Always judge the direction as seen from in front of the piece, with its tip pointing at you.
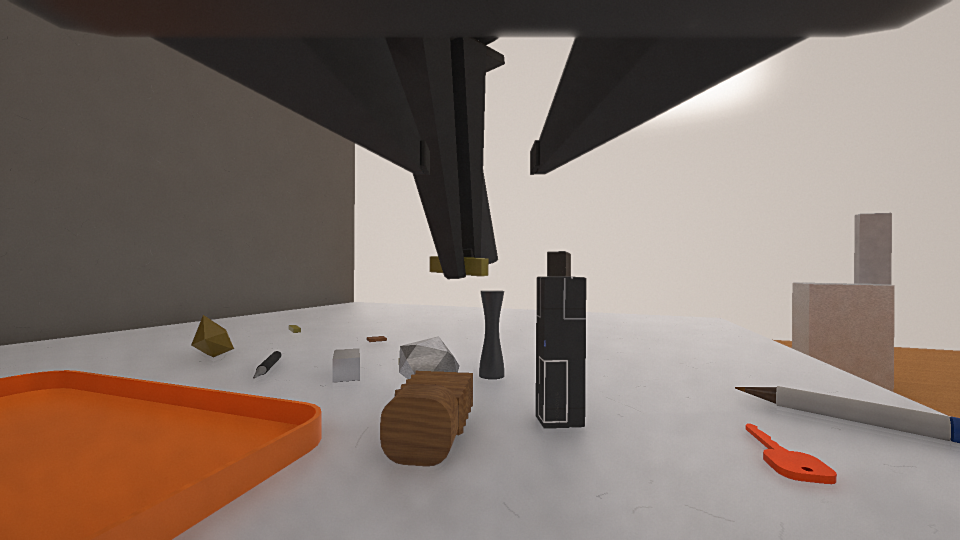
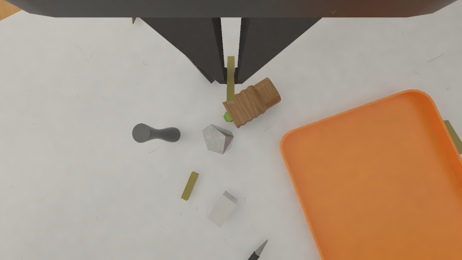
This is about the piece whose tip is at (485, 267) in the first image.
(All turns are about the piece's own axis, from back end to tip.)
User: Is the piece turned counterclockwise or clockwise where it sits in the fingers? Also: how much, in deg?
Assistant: 4° clockwise
